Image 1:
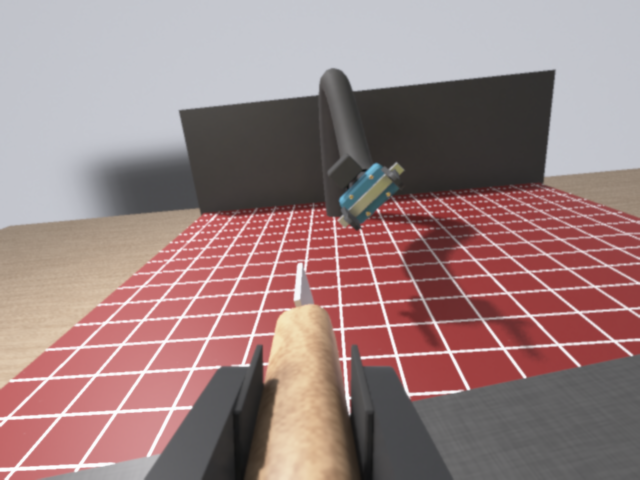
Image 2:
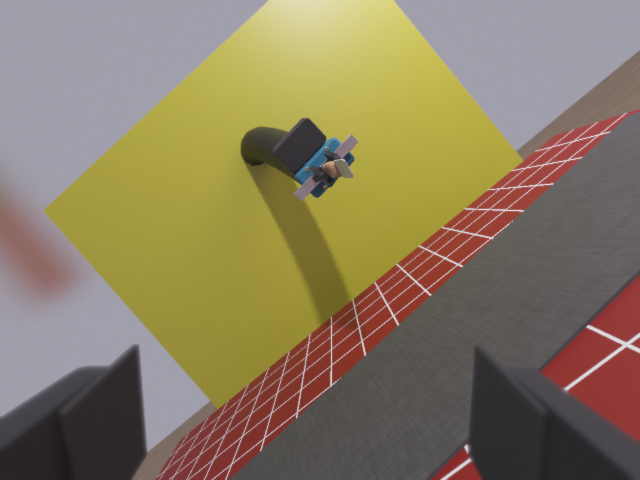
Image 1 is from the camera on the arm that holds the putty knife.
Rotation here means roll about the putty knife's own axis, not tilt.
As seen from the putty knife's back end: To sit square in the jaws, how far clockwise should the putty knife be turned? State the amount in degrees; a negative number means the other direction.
+15

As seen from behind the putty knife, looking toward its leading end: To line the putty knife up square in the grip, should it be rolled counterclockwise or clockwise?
Clockwise

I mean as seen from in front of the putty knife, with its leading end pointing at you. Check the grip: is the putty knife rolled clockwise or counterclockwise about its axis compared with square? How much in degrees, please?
Clockwise, 15°
